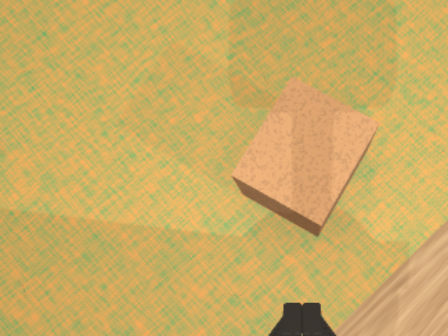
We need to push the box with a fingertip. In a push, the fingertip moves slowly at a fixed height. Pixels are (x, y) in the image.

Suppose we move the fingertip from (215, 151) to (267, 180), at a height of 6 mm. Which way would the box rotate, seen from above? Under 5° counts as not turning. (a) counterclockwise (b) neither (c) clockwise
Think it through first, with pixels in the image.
In the image, it goes mostly right.
The center of mass is at (305, 161). Projected to the push's height, it's at (305, 170).
The push's line passes below the center of mass.
Pushing right, below the center of mass, turns it counterclockwise.
Answer: a
